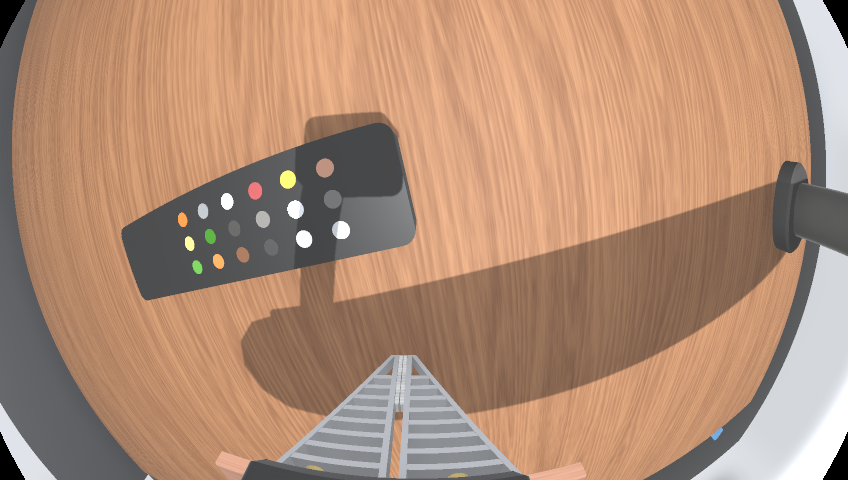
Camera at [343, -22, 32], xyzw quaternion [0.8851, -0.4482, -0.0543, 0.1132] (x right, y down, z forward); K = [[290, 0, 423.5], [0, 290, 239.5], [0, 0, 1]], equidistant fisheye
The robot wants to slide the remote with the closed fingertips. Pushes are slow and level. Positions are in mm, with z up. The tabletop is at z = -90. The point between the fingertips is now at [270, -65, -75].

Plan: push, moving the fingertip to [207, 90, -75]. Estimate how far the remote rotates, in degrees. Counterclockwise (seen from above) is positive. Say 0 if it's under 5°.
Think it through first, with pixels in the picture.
The push goes from [403, 359] to [139, 265].
In the picture, it goes mostly left.
The center of mass is at [227, 229]. Projected to the push's height, it's at [221, 232].
The push's line passes below the center of mass.
Pushing left, below the center of mass, turns it clockwise.
Answer: -11
